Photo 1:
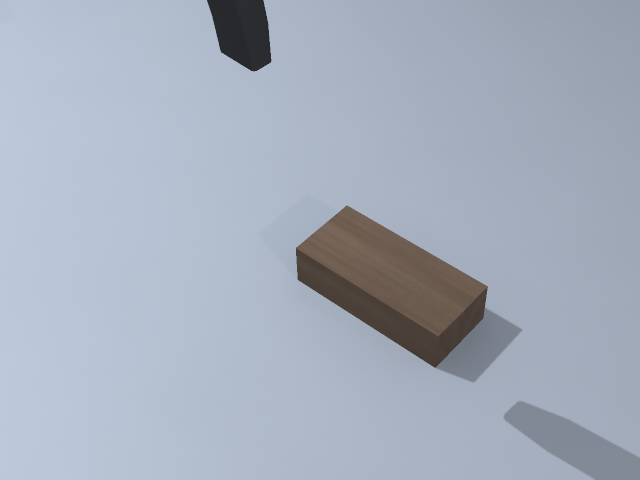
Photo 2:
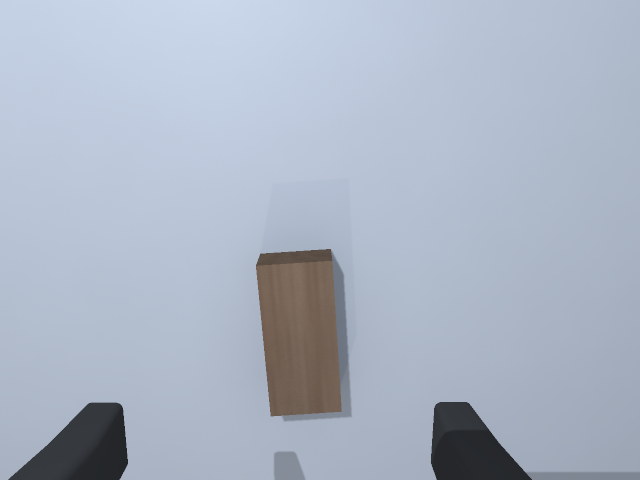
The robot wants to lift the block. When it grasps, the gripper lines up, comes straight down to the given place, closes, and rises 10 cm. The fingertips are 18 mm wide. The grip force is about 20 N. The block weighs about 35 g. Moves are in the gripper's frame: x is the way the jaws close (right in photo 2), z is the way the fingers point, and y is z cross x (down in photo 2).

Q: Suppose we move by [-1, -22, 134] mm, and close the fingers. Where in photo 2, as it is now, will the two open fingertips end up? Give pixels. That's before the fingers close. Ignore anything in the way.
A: [215, 229] and [371, 229]

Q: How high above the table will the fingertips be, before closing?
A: 7 mm

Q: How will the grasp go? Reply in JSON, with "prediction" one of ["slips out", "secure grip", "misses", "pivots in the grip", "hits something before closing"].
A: {"prediction": "misses"}

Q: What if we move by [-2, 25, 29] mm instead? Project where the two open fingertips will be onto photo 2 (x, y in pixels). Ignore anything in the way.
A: [158, 450] and [400, 449]
